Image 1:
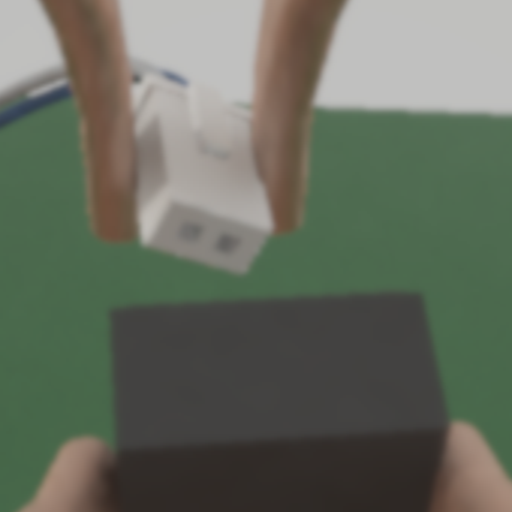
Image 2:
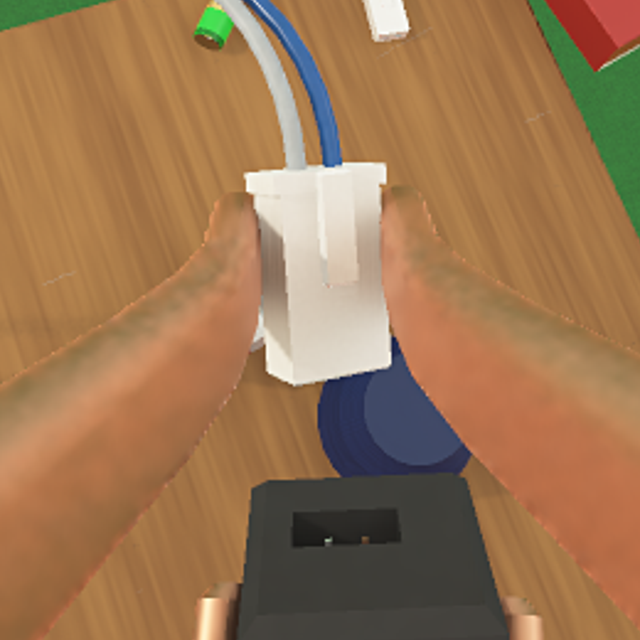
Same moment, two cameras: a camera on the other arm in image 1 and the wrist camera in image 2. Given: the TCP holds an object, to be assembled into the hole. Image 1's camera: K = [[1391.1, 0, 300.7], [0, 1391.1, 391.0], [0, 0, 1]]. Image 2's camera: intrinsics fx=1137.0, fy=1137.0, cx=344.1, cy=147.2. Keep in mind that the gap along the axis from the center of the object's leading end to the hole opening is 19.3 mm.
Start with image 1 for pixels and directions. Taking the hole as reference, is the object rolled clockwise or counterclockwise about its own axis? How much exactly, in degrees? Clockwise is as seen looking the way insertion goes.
26° counterclockwise
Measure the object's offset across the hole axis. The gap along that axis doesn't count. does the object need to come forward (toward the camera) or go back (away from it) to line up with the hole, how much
back, 1.8 mm
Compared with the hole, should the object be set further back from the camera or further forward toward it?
Further back
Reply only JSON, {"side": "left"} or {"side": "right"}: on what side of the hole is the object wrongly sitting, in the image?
{"side": "left"}
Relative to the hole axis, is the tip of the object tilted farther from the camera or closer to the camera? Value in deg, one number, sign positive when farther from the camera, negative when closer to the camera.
-9
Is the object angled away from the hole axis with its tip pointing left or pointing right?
right
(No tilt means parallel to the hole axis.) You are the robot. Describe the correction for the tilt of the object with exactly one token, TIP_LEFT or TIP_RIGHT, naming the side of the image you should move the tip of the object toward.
TIP_LEFT
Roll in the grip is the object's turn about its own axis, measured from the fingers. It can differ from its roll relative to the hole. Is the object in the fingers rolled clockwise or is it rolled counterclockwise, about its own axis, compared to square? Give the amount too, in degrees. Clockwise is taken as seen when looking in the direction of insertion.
26° counterclockwise
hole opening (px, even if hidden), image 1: (237, 402)
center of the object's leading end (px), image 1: (208, 238)
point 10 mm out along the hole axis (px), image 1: (228, 320)
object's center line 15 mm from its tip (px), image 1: (193, 151)
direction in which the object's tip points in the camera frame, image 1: [0.16, 0.70, -0.69]
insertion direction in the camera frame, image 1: [0.12, 0.81, -0.58]
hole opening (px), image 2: (345, 527)
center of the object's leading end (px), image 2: (329, 370)
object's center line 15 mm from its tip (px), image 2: (319, 230)
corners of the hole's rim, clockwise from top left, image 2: (292, 512), (397, 507), (402, 542), (291, 547)
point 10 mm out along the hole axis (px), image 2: (343, 444)
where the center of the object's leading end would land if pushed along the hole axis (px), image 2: (335, 536)
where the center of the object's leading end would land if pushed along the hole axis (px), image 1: (224, 392)
